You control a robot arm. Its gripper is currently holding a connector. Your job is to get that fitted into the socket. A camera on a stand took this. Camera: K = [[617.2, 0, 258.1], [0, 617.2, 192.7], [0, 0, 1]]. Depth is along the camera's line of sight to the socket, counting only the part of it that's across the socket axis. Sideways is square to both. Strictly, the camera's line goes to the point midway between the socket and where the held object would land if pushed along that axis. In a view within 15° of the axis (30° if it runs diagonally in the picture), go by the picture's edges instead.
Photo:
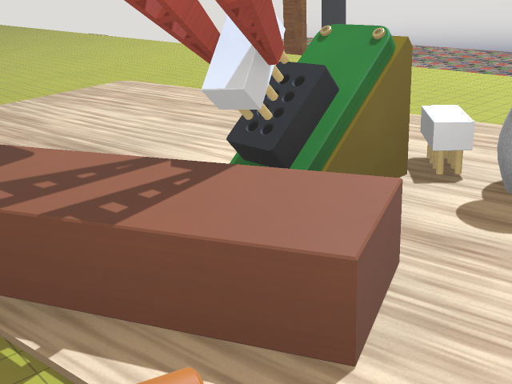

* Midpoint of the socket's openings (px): (275, 103)
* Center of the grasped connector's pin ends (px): (267, 88)
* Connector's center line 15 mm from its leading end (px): (248, 64)
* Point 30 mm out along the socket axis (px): (235, 48)
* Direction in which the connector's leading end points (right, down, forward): [0.44, 0.41, 0.79]
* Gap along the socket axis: 12.4 mm
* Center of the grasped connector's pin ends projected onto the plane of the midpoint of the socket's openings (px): (282, 109)
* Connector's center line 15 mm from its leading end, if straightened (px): (246, 59)
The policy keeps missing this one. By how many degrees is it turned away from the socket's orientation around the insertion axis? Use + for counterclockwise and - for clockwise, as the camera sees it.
14°
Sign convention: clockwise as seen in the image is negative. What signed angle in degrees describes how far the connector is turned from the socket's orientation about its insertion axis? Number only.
14
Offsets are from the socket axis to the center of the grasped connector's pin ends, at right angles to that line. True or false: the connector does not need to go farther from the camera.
False
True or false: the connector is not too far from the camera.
True
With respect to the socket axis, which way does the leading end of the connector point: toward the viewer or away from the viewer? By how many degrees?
10 degrees away
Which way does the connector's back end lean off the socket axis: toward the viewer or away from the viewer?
Toward
